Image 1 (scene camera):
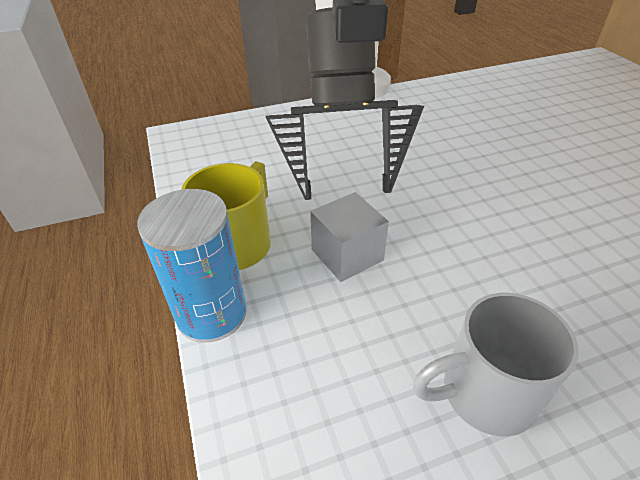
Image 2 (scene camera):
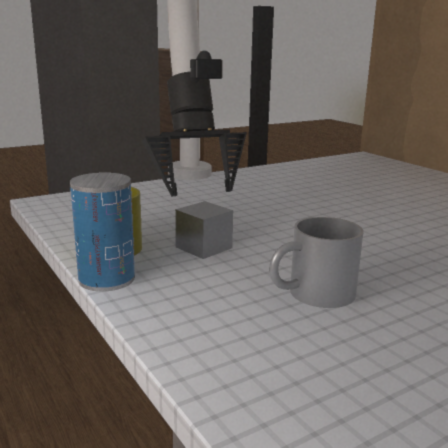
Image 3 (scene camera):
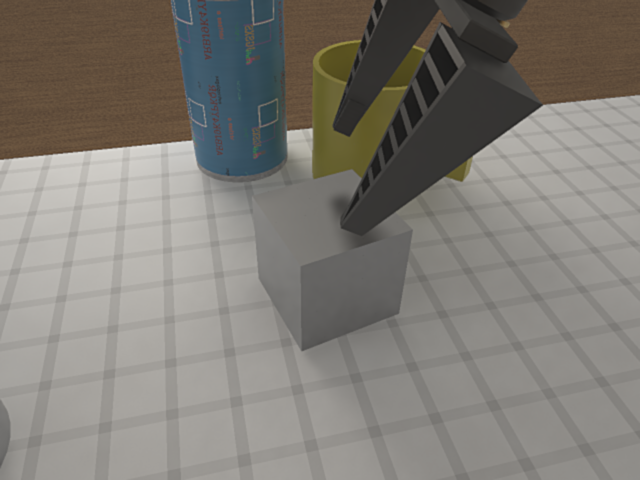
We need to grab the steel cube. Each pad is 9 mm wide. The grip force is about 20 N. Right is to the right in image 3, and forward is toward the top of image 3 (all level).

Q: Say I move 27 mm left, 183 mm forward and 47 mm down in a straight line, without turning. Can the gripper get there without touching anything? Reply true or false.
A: false
